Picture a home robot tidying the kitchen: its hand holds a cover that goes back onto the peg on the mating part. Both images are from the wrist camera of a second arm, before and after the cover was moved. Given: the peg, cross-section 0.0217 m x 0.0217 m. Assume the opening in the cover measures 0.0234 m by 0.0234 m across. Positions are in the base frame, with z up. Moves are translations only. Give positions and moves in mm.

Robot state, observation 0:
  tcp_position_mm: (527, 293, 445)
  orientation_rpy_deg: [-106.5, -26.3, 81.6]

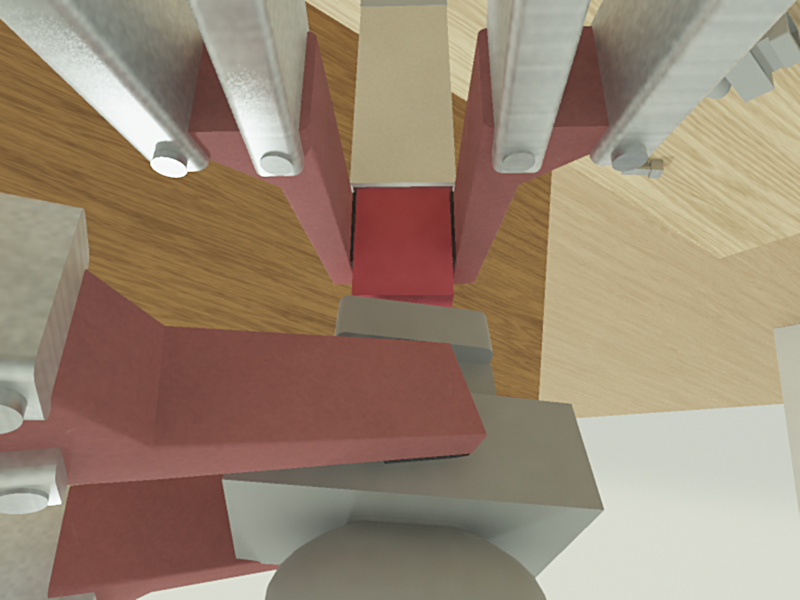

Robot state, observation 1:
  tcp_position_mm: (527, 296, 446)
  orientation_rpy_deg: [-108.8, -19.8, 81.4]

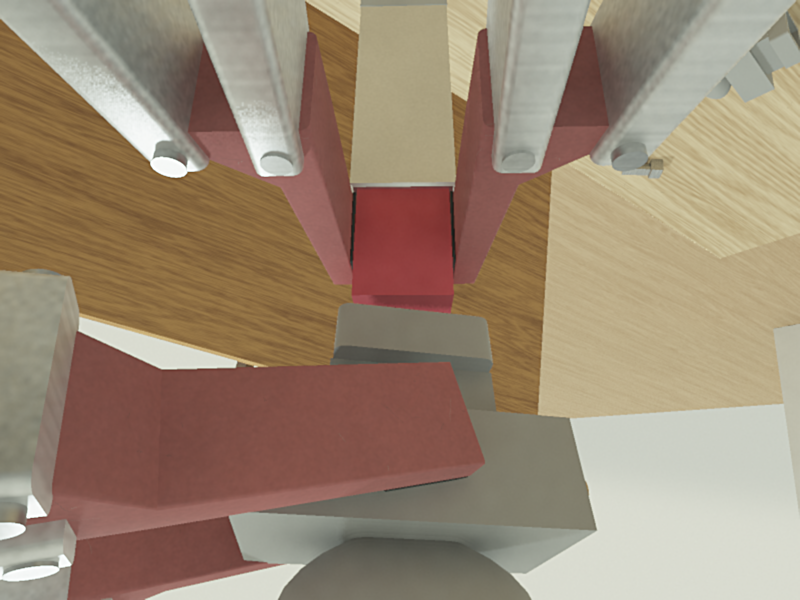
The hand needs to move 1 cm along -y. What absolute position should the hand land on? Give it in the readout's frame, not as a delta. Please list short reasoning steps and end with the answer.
Now at (527, 296, 446)
Move by (0, -10, 0)
x: 527 + 0 = 527
y: 296 - 10 = 286
z: 446 + 0 = 446
Final answer: (527, 286, 446)
